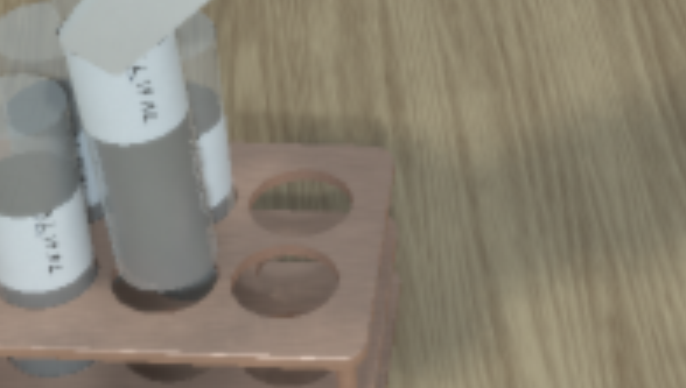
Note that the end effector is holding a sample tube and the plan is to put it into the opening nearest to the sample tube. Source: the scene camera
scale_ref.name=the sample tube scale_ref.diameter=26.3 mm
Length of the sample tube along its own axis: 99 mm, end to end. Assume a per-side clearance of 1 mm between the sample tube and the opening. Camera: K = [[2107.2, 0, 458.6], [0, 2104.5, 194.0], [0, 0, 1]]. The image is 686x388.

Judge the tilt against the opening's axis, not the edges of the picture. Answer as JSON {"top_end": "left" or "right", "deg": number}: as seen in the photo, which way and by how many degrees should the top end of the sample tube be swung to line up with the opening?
{"top_end": "right", "deg": 3}
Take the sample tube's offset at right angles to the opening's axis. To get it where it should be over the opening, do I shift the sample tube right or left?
left
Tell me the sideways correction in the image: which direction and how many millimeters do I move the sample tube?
Left, 1.6 mm
